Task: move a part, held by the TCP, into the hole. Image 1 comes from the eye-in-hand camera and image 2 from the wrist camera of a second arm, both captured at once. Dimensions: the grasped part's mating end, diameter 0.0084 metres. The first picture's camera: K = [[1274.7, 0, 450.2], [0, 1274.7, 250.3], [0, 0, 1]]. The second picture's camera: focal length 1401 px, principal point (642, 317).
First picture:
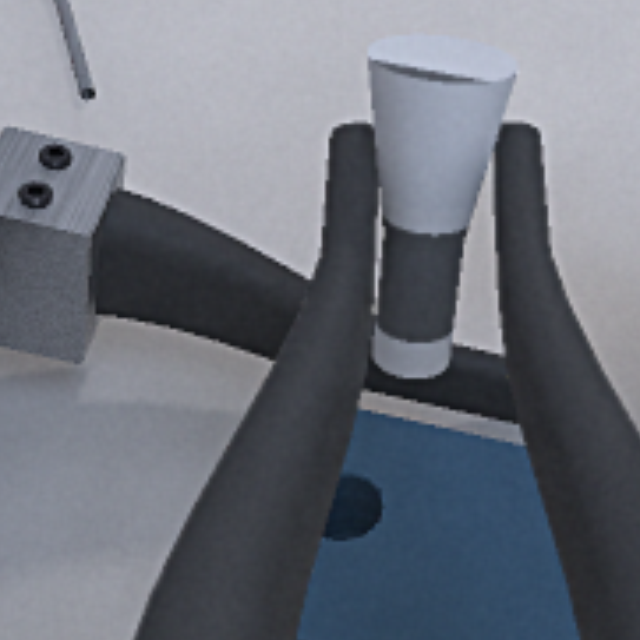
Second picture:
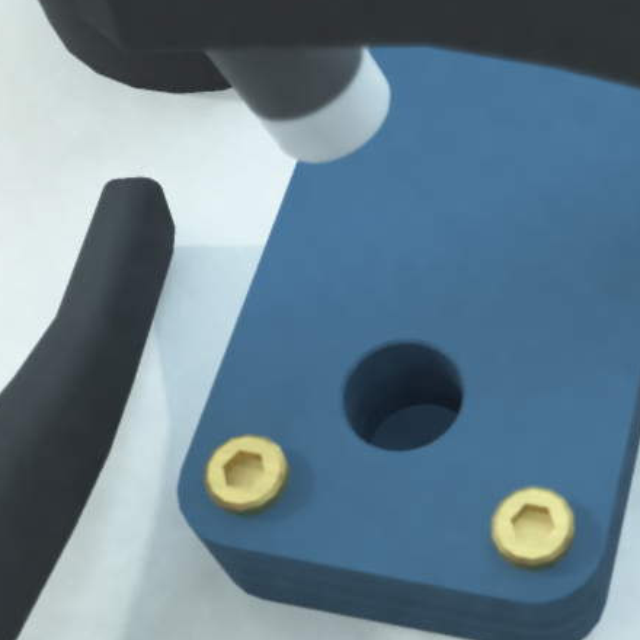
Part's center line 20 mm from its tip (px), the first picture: (428, 190)
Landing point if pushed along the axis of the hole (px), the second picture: (389, 299)
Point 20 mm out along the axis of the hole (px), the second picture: (361, 266)
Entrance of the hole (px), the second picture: (402, 394)
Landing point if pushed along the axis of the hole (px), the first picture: (416, 499)
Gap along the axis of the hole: 0.025 m
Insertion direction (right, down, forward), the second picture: [-0.01, 0.48, 0.88]
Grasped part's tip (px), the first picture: (410, 358)
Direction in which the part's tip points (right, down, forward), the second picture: [0.28, 0.53, 0.80]

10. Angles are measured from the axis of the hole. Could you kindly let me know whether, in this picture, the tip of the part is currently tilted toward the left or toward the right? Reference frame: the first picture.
The tip is tilted toward the left.
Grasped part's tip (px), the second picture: (334, 115)
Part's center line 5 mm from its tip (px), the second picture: (299, 65)

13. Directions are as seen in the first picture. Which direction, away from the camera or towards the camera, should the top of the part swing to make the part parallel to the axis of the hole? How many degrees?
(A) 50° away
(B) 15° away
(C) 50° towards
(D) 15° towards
D
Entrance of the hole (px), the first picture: (343, 506)

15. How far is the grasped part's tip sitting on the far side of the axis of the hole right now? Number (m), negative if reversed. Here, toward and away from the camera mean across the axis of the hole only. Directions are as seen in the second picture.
0.009

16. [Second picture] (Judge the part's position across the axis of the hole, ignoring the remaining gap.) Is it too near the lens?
No
